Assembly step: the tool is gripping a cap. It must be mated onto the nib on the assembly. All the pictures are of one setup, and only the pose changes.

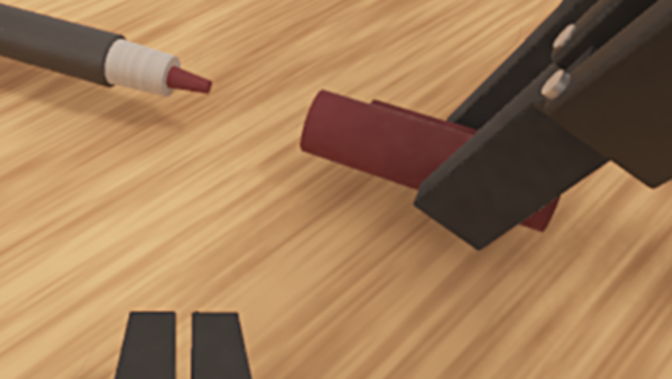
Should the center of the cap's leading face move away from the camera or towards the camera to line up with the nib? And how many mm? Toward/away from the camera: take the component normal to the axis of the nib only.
Away, 3 mm
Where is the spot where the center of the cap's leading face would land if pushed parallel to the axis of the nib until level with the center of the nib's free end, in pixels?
(204, 90)
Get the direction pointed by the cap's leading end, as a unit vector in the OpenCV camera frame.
[-0.90, -0.33, 0.30]

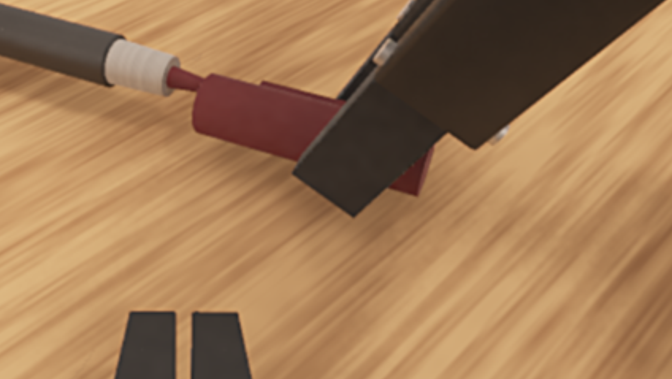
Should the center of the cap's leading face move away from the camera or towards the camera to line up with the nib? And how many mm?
Away, 2 mm
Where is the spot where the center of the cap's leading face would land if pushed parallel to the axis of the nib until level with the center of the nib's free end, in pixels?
(202, 102)
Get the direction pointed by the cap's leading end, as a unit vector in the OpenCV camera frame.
[-0.90, -0.28, 0.33]

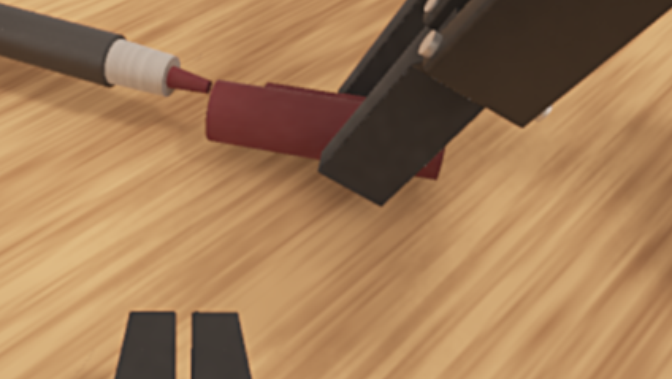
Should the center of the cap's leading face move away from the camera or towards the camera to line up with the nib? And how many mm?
Away, 1 mm
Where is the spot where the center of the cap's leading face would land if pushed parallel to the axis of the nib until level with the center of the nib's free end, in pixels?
(201, 107)
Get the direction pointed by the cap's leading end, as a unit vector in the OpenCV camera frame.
[-0.96, -0.18, 0.20]

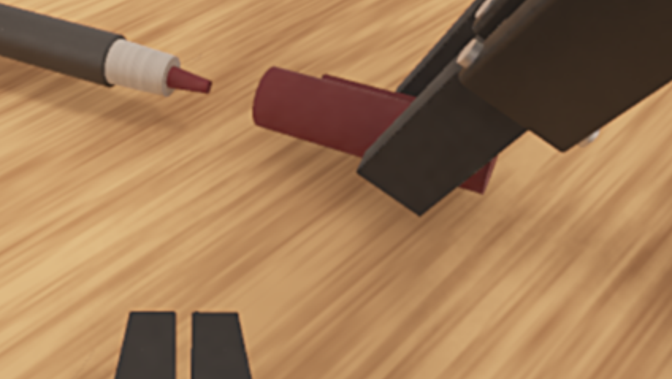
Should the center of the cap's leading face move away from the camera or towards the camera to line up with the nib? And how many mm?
Towards, 2 mm
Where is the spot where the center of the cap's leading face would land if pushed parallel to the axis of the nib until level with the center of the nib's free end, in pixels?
(214, 82)
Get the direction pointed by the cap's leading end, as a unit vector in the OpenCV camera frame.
[-0.87, -0.30, 0.39]

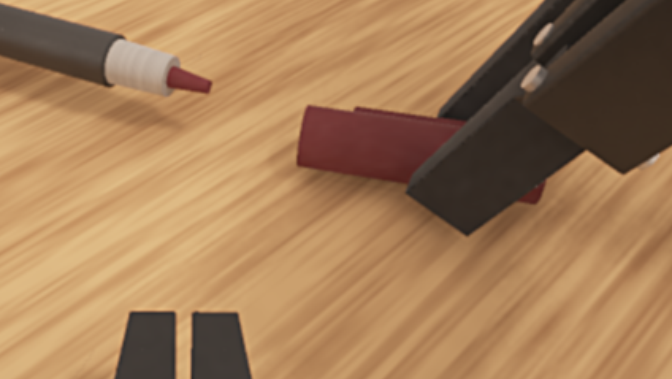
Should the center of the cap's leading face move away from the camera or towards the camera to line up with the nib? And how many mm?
Towards, 4 mm
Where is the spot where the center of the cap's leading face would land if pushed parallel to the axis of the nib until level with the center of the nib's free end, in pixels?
(208, 108)
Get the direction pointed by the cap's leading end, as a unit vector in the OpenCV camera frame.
[-0.97, -0.16, 0.20]

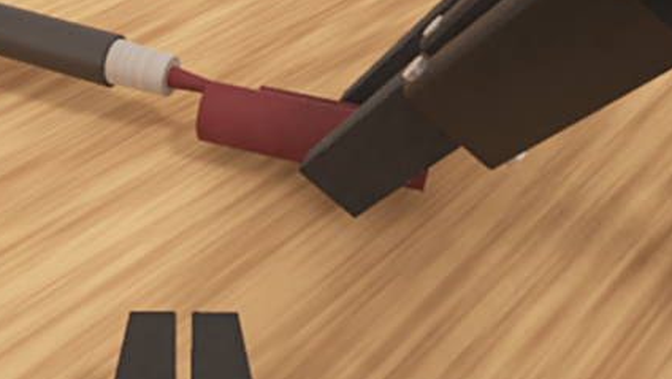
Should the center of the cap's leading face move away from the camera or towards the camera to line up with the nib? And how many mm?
0 mm
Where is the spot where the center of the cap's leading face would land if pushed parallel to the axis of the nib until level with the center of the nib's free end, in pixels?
(202, 109)
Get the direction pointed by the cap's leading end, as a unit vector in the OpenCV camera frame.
[-0.94, -0.23, 0.25]

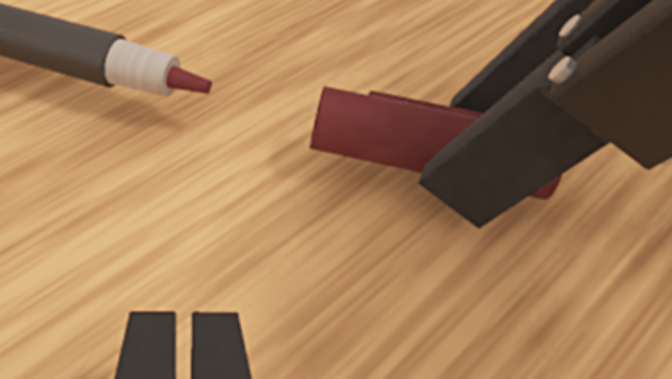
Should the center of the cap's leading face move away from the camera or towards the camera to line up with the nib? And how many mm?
0 mm
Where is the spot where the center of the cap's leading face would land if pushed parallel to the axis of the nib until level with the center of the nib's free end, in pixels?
(208, 87)
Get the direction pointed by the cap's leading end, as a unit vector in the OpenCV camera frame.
[-0.97, -0.22, 0.09]

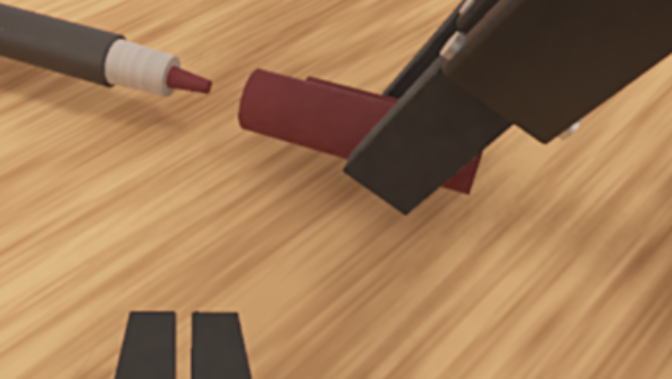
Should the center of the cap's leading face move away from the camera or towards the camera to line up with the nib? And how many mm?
0 mm
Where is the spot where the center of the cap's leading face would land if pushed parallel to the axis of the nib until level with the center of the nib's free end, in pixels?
(209, 87)
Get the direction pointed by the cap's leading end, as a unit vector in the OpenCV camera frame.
[-0.90, -0.29, 0.32]
